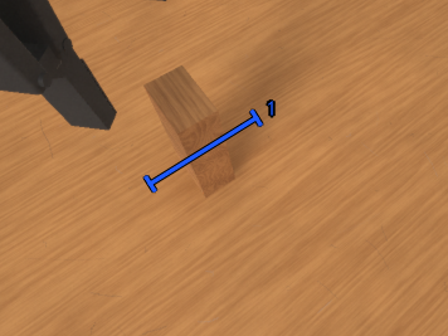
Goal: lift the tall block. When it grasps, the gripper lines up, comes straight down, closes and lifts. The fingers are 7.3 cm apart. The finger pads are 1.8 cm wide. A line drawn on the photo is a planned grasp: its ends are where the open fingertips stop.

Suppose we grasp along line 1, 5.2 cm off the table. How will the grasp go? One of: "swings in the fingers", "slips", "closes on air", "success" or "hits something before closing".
success
